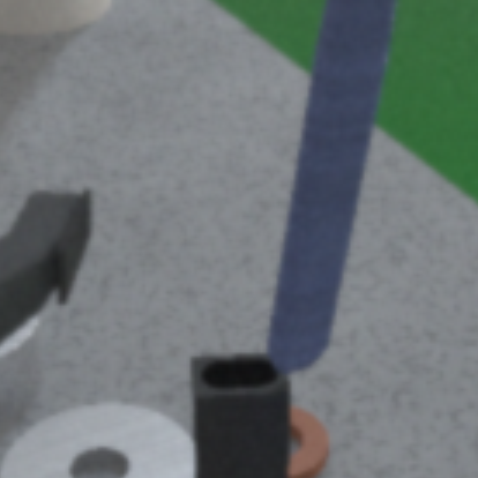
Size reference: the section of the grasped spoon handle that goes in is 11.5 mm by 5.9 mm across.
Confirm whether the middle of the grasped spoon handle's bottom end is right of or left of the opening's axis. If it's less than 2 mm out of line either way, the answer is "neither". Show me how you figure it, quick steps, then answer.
Leading end at (294, 364), opening at (239, 373)
Gap along the axis ≈ 3.2 mm
Pushed straight in, it lands at (294, 379)
Its miss has a component of 54.3 px right
Scale that way ≈ 5.88 px/mm
Offset = 54.3 / 5.88 = 9.2 mm
Final answer: Right
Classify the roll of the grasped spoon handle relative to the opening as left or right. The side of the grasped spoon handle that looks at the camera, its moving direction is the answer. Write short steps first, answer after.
Across its leading end, its midline runs from (277, 369) to (311, 359)
Matched to the opening, that would run from (274, 363) to (314, 364)
So it's rolled about 25° right
Final answer: Right
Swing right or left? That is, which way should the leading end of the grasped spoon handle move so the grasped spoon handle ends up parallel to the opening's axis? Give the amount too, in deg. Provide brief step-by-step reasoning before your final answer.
Leading end at (294, 364)
50 mm back along its center line: (342, 105)
If it were straight, that would be at (299, 92)
The difference has a component of 42.5 px right
At about 6.83 px/mm, that's 42.5 / 6.83 = 6.2 mm
Its rear end leans asin(6.2 / 50) = 7° that way, so its leading end points left
Final answer: 7° right
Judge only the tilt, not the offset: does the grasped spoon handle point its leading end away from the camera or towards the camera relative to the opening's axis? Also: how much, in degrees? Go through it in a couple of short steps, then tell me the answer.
If it were straight, the grasped spoon handle would be seen about 52° from end-on
It's seen about 49° from end-on
Its rear end leans 52 - 49 = 3° towards the camera, so its leading end points away from the camera
Final answer: 3° away
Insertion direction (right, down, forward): [0.01, 0.88, 0.48]
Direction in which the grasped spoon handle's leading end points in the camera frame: [-0.11, 0.84, 0.54]
